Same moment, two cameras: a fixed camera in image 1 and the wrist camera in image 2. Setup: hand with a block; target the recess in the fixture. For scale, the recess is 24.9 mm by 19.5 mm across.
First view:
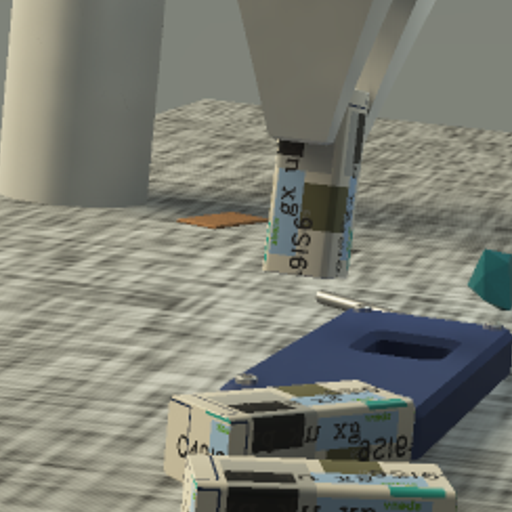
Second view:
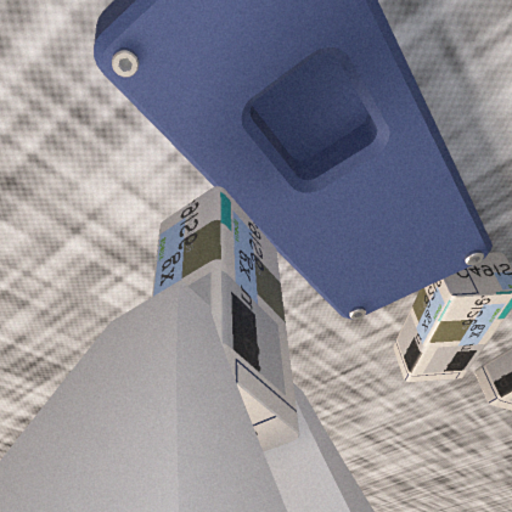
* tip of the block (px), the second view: (219, 238)
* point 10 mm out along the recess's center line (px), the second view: (327, 157)

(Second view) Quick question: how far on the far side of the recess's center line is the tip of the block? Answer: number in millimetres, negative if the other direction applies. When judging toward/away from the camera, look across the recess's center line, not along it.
10.0
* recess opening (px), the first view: (405, 345)
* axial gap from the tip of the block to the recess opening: 13.9 mm

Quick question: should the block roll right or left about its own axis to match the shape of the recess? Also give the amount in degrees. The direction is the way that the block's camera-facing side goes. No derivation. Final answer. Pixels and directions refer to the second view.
0.0 degrees
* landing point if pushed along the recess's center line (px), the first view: (300, 330)
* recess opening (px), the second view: (317, 128)
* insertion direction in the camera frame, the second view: [-0.08, -0.80, 0.60]
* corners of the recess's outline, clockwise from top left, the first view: (353, 348), (380, 331), (456, 341), (432, 359)
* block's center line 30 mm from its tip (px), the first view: (320, 152)
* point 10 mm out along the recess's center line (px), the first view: (409, 304)
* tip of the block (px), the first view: (305, 274)

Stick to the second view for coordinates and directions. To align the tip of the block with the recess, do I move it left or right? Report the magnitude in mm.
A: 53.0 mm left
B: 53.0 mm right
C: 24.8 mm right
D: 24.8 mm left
C
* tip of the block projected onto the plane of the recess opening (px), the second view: (214, 196)
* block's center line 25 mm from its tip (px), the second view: (220, 324)

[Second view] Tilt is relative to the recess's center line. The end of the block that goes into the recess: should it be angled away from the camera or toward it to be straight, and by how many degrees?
Toward the camera, 6.9°

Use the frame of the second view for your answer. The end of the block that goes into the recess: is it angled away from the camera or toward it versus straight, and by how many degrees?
Away from the camera, 6.9°
